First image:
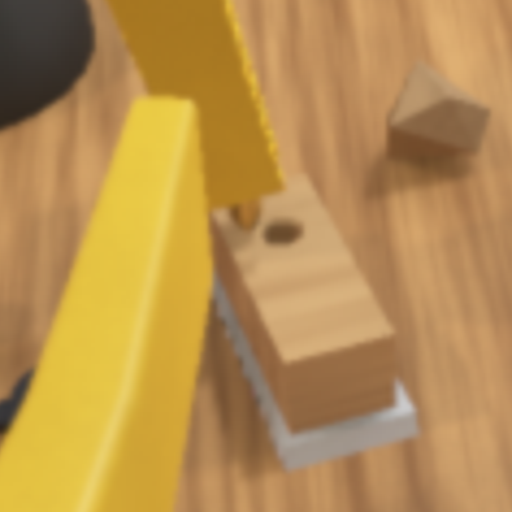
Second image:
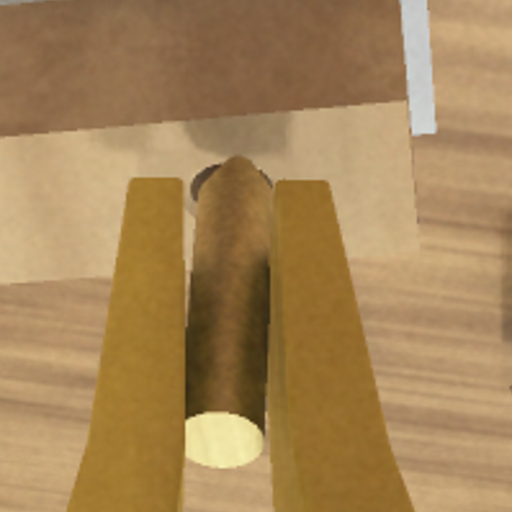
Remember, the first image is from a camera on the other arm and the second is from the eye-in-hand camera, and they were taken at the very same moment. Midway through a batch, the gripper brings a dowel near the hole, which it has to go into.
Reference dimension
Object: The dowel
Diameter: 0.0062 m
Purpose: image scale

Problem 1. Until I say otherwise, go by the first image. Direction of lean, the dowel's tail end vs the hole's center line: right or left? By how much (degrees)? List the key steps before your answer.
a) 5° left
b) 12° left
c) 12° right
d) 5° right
Tip at (248, 226)
10 mm back along its center line: (239, 182)
If it were straight, that would be at (244, 180)
The difference has a component of 5.3 px left
At about 5.82 px/mm, that's 5.3 / 5.82 = 0.9 mm
Its tail end leans asin(0.9 / 10) = 5° that way, so its tip points right
Answer: a
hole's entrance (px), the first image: (280, 231)
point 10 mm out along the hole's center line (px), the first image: (276, 185)
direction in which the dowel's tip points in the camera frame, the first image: [0.10, 0.77, 0.63]
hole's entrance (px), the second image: (231, 196)
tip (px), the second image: (238, 167)
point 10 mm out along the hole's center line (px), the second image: (229, 289)
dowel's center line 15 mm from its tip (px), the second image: (229, 301)
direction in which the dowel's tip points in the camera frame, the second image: [0.08, -0.71, 0.70]
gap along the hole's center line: 1.6 mm
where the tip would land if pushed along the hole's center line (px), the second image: (238, 153)
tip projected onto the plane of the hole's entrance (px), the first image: (249, 233)
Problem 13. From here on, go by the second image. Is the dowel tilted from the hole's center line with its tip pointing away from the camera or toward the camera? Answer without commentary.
away
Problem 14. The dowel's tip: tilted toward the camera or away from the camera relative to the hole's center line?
away
